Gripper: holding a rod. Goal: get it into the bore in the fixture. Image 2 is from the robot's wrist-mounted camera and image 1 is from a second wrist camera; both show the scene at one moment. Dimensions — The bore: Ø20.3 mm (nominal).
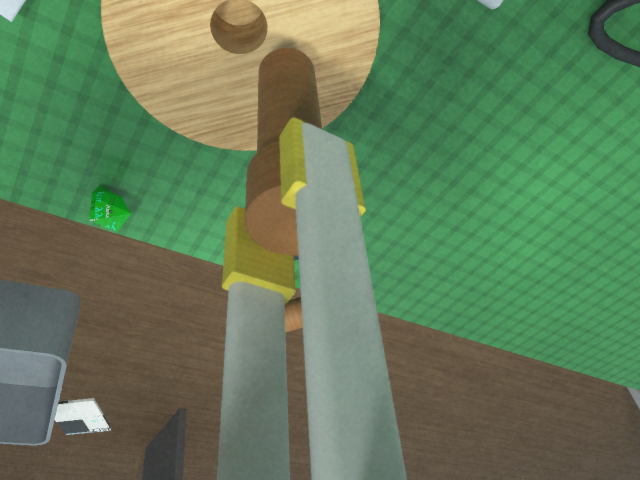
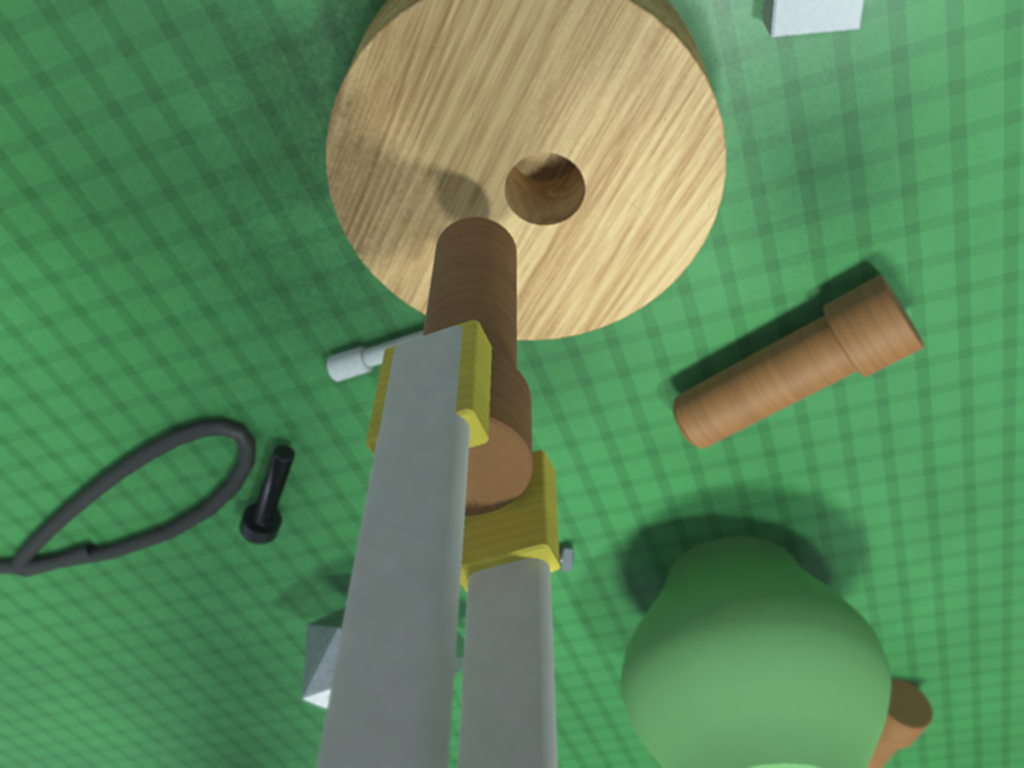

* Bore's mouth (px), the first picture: (239, 27)
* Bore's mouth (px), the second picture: (544, 190)
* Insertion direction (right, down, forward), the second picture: [0.03, -0.65, 0.76]

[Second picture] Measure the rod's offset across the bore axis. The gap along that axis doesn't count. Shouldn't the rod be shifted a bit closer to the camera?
Yes

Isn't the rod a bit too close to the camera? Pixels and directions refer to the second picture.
No
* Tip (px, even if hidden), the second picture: (476, 249)
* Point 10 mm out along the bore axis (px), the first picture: (239, 40)
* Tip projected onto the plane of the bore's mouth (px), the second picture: (480, 213)
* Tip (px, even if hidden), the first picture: (286, 71)
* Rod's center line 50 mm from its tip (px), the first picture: (291, 160)
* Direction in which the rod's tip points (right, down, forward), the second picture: [0.00, -0.62, 0.78]

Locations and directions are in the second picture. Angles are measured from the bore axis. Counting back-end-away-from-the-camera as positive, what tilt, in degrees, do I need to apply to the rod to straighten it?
2 degrees
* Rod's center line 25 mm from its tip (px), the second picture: (472, 307)
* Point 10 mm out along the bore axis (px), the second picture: (544, 210)
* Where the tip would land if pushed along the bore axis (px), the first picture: (283, 48)
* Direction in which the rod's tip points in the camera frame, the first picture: [-0.07, -0.72, 0.69]

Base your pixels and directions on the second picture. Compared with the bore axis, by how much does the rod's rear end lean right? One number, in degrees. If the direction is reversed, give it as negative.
2

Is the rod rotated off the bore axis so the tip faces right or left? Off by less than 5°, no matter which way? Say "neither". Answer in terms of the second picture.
neither
